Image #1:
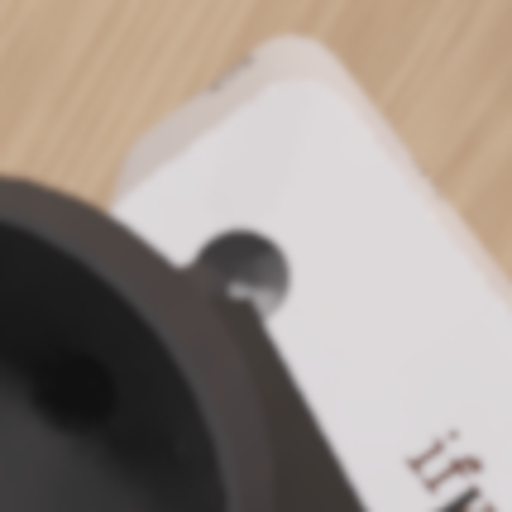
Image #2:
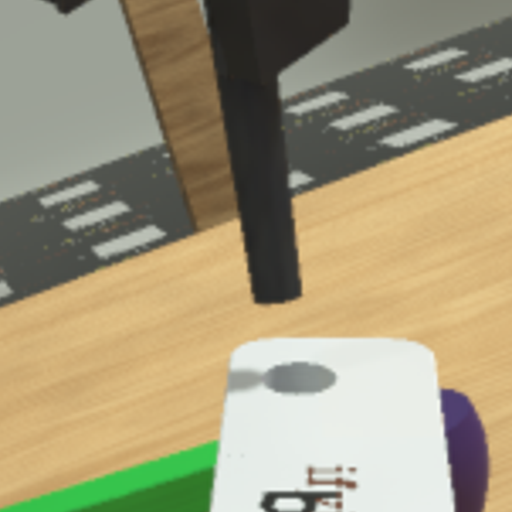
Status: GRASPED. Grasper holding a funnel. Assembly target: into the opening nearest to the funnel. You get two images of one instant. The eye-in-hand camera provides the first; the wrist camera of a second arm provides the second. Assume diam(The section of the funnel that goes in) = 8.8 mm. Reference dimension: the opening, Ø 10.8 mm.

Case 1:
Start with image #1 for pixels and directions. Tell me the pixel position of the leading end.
(196, 295)
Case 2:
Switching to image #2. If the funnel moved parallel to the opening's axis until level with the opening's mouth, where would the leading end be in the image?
(279, 368)
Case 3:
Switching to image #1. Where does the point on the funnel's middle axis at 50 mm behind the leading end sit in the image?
(49, 411)
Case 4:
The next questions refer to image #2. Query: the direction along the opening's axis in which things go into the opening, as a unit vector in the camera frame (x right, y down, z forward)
[0.00, 0.83, 0.55]
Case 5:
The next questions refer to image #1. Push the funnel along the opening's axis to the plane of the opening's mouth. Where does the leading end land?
(198, 270)
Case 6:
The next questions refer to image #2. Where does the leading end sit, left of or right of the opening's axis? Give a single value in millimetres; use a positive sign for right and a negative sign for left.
-2.8
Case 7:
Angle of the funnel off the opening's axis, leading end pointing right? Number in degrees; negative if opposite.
7
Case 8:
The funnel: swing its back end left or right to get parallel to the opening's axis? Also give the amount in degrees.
right, 7°
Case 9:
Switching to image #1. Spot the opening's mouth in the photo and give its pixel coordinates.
(240, 278)
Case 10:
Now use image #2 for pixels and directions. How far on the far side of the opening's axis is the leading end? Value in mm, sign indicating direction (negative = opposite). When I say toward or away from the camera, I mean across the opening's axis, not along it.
3.4
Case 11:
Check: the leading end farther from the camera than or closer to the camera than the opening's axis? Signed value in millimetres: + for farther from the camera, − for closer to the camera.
3.4
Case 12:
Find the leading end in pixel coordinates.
(277, 298)
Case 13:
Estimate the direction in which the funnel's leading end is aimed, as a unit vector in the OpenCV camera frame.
[0.13, 0.91, 0.39]
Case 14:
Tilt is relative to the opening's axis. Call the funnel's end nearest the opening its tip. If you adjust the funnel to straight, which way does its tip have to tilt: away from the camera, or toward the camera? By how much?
Away from the camera, 11 degrees
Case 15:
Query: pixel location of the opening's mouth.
(299, 378)
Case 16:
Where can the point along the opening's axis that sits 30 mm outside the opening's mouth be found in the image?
(296, 167)
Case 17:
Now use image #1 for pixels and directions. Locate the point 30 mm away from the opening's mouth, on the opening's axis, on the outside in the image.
(239, 358)
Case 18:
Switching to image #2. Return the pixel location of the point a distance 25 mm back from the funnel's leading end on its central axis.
(251, 112)
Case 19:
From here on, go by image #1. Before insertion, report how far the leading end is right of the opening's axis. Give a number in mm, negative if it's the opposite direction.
-4.3
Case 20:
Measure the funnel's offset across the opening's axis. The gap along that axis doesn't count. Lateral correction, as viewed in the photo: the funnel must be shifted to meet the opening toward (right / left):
Right
